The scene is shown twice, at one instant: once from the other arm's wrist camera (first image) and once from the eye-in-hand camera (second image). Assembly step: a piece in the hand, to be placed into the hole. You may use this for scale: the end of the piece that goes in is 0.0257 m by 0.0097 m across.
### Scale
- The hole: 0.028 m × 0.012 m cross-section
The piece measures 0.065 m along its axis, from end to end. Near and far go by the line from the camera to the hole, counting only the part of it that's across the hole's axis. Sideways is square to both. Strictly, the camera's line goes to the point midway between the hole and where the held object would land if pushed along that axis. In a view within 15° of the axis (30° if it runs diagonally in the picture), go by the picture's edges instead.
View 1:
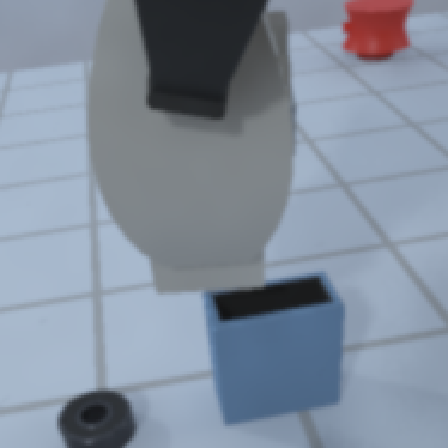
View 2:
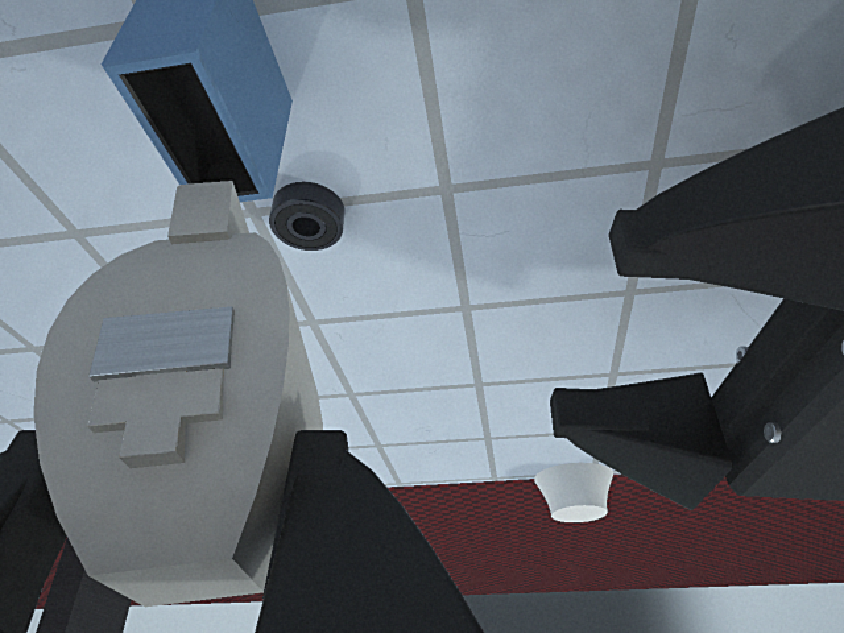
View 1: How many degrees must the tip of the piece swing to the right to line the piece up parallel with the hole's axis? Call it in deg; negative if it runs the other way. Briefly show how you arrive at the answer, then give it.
Tip at (210, 278)
30 mm back along its center line: (198, 160)
If it were straight, that would be at (195, 153)
The difference has a component of 2.4 px to the right
At about 4.88 px/mm, that's 2.4 / 4.88 = 0.5 mm
Its rear end leans asin(0.5 / 30) = 1° that way, so its tip points to the left
Answer: 1
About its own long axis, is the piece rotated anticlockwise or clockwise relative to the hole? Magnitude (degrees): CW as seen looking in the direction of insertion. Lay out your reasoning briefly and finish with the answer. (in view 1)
Across its tip, its midline runs from (159, 281) to (261, 275)
Matched to the hole, that would run from (160, 287) to (259, 269)
So it's rolled about 10° clockwise
Answer: 10 degrees clockwise
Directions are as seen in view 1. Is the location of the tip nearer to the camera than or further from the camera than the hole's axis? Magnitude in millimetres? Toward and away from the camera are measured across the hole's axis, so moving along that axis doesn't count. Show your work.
View 1: tip at (210, 278), hole at (271, 297)
View 2: tip at (224, 230), hole at (195, 139)
Let g be the gap along the axis, d the offset away from view 1's camera, and s the offset to the right in view 1
s ≈ -14.6 mm
In view 1 it looks 5.4 mm out along the axis: 0.83 g + 0.56 d + 0.03 s = 5.4
In view 2 it looks 10.2 mm across the axis (right is positive): -0.86 d - 0.51 s = 10.2
Solving: g = 9.2 mm, d = -3.2 mm
Answer: 3.2 mm nearer
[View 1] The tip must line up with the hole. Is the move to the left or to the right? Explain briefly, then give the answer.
Tip at (210, 278), hole at (271, 297)
Gap along the axis ≈ 9.1 mm
Pushed straight in, it lands at (214, 309)
Its miss has a component of 58.1 px to the left
Scale that way ≈ 3.97 px/mm
Offset = 58.1 / 3.97 = 14.6 mm
Answer: right
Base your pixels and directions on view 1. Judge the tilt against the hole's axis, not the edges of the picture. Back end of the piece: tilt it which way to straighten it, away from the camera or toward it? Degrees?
Away from the camera, 7°
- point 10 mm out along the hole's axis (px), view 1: (270, 263)
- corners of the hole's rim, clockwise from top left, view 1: (213, 294), (317, 276), (332, 301), (221, 321)
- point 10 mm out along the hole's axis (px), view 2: (183, 176)
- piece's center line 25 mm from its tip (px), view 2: (212, 334)
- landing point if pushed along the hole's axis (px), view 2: (233, 198)
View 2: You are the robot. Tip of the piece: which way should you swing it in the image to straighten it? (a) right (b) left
a
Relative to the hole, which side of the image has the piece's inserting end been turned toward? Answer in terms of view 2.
Left
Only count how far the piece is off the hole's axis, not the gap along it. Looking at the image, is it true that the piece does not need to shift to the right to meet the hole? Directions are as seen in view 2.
Yes
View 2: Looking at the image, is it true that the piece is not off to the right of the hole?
No
